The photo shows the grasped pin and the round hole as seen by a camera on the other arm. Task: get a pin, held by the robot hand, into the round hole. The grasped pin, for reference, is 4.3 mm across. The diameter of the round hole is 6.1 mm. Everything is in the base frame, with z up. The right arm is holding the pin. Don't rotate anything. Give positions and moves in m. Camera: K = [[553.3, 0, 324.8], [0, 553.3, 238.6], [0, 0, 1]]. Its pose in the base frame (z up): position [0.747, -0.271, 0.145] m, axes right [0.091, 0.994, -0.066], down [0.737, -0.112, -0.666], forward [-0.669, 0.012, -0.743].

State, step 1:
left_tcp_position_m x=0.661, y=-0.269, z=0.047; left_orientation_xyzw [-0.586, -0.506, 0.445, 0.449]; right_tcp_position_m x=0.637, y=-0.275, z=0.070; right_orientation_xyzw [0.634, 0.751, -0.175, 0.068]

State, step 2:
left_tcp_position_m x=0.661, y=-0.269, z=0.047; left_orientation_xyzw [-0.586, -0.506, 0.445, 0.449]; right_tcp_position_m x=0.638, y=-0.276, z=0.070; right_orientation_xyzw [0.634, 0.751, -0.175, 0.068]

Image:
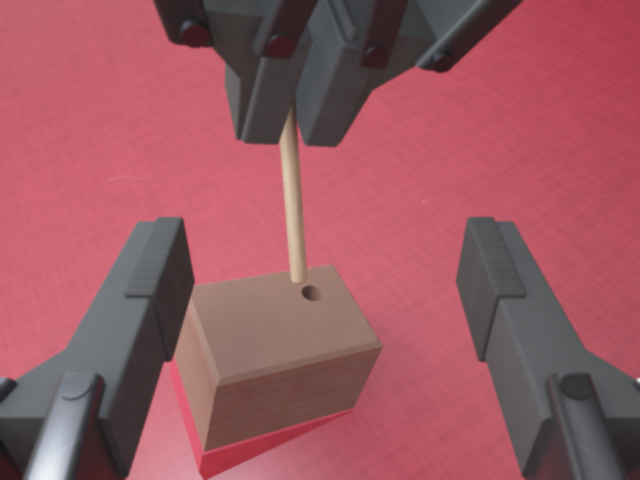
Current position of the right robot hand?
x=0.638, y=-0.276, z=0.070

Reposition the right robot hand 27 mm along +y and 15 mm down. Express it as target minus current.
x=0.000, y=0.027, z=-0.015

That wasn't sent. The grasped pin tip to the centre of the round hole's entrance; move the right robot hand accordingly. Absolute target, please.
x=0.632, y=-0.274, z=0.056
